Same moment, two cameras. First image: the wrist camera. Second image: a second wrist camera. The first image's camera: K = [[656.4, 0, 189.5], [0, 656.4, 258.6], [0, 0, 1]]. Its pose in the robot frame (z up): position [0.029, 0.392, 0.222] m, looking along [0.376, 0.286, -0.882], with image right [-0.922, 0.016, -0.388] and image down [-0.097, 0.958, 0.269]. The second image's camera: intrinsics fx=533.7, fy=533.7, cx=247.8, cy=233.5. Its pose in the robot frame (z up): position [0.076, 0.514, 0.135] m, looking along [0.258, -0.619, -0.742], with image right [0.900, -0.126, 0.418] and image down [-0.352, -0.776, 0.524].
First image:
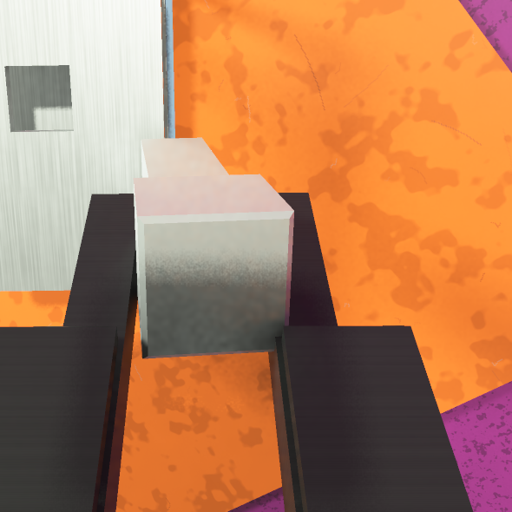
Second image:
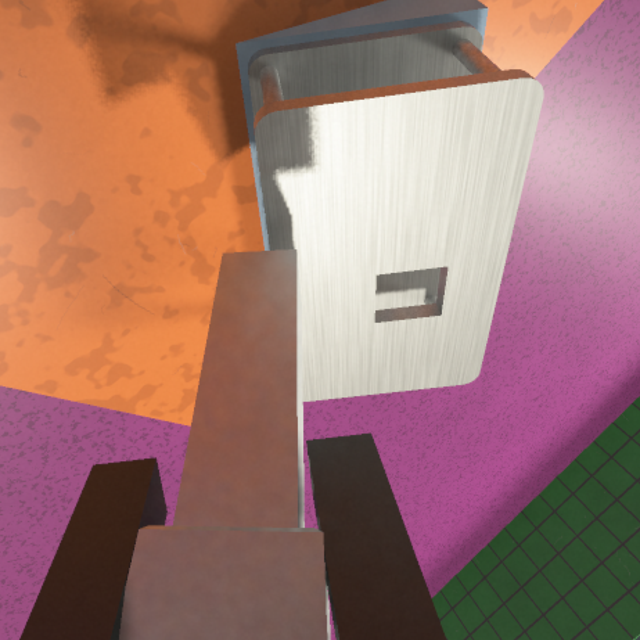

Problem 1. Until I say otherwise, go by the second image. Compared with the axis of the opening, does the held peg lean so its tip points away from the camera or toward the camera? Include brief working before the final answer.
Tip at (263, 279)
50 mm back along its center line: (249, 467)
If it were straight, that would be at (280, 474)
The difference has a component of 11.5 px toward the camera
At about 3.11 px/mm, that's 11.5 / 3.11 = 3.7 mm
Its tail end leans asin(3.7 / 50) = 4° that way, so its tip points away from the camera
Answer: away
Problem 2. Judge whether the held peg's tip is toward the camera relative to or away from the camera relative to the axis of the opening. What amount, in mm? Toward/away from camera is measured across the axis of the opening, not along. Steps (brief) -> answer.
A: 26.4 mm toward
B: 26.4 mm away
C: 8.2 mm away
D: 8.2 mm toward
The second image: tip at (263, 279), opening at (410, 295)
The first image: tip at (172, 168), opening at (39, 99)
Let g be the gap along the axis, d the offset away from the second image's camera, and s the offset to the right in the second image
s ≈ -36.2 mm
In the second image it looks -15.1 mm out along the axis: 0.75 g + 0.66 d + 0.1 s = -15.1
In the first image it looks 28.2 mm across the axis (down is positive): -1.0 d - 0.05 s = 28.2
Solving: g = 7.9 mm, d = -26.4 mm
Answer: A
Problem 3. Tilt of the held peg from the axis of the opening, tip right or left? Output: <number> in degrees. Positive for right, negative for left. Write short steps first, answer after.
Tip at (263, 279)
50 mm back along its center line: (249, 467)
If it were straight, that would be at (280, 474)
The difference has a component of 26.8 px left
At about 5.6 px/mm, that's 26.8 / 5.6 = 4.8 mm
Its tail end leans asin(4.8 / 50) = 6° that way, so its tip points right
Answer: 6
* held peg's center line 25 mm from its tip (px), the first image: (179, 188)
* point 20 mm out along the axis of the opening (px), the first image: (23, 102)
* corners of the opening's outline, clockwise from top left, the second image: (376, 274), (448, 266), (441, 315), (374, 323)
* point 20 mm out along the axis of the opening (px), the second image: (432, 352)
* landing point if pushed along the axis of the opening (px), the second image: (261, 258)
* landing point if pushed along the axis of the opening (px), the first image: (172, 164)
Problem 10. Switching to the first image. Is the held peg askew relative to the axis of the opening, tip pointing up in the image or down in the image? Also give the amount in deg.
up, 3°
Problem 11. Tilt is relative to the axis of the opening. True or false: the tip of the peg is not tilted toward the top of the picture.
False
